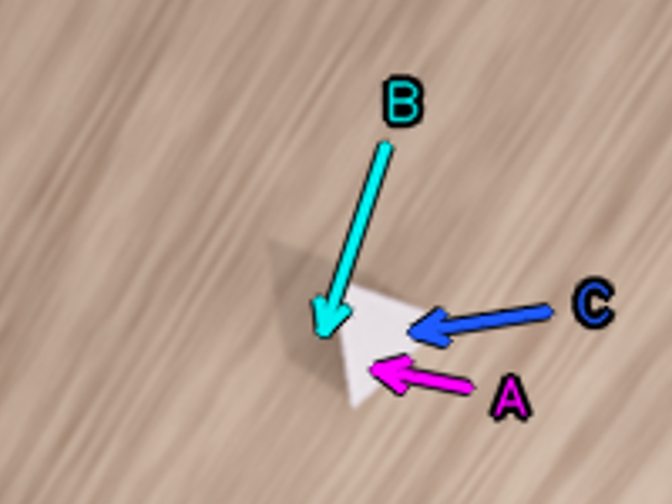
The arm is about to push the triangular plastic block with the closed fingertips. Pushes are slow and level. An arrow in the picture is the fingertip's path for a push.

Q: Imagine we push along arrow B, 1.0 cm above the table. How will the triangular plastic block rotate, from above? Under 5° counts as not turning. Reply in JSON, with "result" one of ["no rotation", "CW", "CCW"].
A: {"result": "CCW"}
